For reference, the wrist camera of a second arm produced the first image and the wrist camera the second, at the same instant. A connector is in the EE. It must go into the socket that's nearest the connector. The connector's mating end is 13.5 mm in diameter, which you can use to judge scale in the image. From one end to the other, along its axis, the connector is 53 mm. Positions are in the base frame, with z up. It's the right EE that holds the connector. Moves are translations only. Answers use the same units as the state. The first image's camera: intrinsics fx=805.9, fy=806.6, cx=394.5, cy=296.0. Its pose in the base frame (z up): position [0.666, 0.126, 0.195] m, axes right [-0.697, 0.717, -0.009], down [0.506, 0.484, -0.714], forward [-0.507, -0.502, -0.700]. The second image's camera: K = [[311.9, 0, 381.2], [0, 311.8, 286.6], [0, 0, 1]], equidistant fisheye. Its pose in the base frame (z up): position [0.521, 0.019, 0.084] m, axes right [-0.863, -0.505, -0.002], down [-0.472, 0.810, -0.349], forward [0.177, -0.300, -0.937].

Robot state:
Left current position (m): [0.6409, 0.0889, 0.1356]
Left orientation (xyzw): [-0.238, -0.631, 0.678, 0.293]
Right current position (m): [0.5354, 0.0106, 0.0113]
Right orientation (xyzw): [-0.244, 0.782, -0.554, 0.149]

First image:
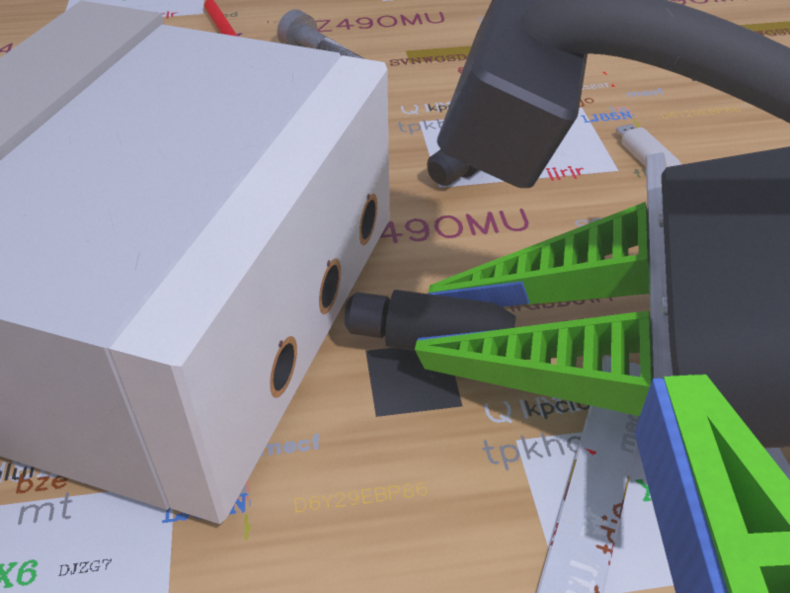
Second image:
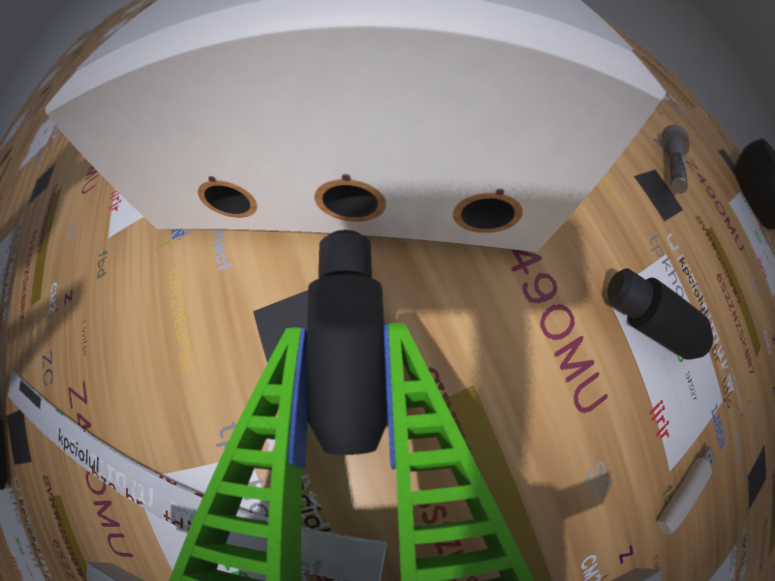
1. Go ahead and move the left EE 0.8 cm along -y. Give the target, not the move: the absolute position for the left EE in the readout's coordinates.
[0.6409, 0.0809, 0.1356]
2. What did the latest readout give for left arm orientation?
[-0.238, -0.631, 0.678, 0.293]
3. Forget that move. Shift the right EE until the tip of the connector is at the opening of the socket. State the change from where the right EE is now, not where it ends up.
[0.0014, -0.0060, 0.0083]
